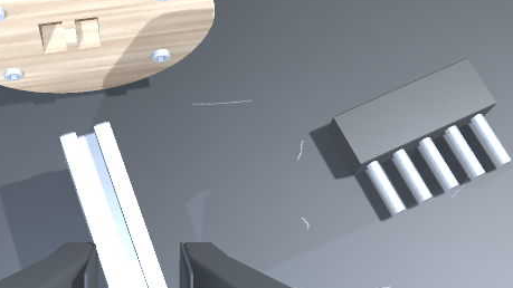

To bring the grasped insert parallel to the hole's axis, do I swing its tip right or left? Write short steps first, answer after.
Tip at (85, 137)
30 mm back along its center line: (123, 248)
If it were straight, that would be at (99, 253)
The difference has a component of 23.9 px right
At about 4.24 px/mm, that's 23.9 / 4.24 = 5.6 mm
Its rear end leans asin(5.6 / 30) = 11° that way, so its tip points left
So: Right
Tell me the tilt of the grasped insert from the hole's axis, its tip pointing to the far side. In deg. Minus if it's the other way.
0
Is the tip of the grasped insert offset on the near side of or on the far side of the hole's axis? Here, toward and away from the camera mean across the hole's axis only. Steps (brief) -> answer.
Tip at (85, 137), hole at (70, 35)
Gap along the axis ≈ 21.9 mm
Pushed straight in, it lands at (75, 58)
Its miss has a component of 23.1 px to the far side
Scale that way ≈ 1.97 px/mm
Offset = 23.1 / 1.97 = 11.7 mm
So: Far side
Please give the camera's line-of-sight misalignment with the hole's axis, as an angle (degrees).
60
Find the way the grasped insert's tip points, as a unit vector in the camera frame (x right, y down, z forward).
[-0.31, -0.90, 0.30]
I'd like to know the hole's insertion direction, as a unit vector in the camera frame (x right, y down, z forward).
[-0.13, -0.94, 0.30]
